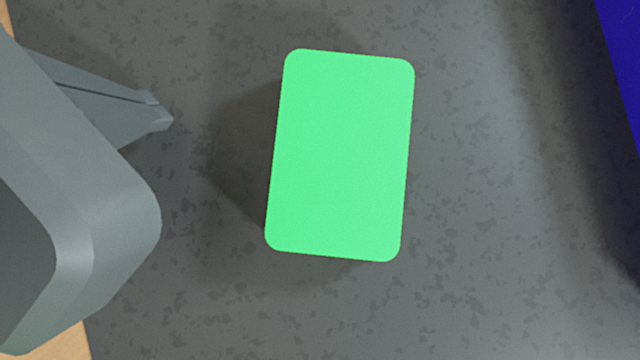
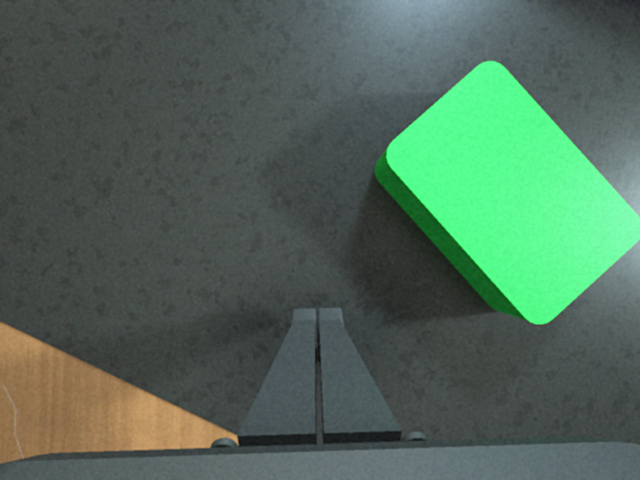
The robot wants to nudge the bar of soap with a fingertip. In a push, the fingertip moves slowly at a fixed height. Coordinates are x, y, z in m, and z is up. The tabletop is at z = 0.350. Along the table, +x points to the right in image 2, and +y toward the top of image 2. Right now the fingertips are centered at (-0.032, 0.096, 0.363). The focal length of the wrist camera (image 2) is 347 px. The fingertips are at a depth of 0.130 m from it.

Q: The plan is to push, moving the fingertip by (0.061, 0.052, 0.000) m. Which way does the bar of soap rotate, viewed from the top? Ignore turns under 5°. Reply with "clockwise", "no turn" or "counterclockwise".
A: clockwise

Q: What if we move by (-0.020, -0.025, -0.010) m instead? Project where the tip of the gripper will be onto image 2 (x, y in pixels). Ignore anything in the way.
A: (267, 374)

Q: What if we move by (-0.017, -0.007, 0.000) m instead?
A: (271, 334)

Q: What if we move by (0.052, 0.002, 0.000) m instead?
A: (454, 310)

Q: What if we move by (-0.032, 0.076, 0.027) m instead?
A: (209, 80)

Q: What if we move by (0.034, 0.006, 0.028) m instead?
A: (430, 314)

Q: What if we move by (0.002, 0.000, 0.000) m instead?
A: (323, 315)
